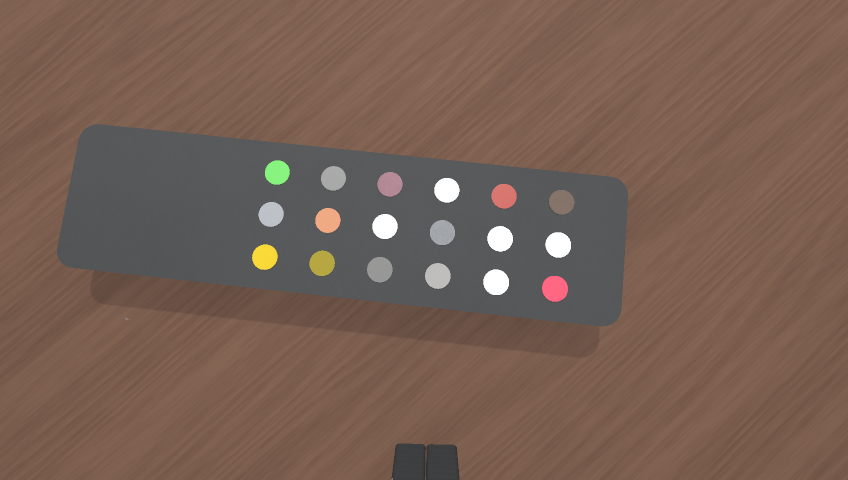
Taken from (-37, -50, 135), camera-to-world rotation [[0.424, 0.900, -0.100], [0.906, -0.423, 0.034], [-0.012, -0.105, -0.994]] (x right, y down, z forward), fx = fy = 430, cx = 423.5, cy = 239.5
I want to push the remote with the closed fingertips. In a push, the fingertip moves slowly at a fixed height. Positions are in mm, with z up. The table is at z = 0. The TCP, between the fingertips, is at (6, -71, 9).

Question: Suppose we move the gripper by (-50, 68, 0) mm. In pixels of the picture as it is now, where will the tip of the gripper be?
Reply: (563, 192)

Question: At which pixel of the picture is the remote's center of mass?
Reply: (347, 226)

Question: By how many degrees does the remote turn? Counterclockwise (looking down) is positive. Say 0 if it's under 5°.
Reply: 24

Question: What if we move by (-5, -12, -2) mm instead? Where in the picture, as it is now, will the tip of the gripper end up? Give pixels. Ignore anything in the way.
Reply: (380, 452)
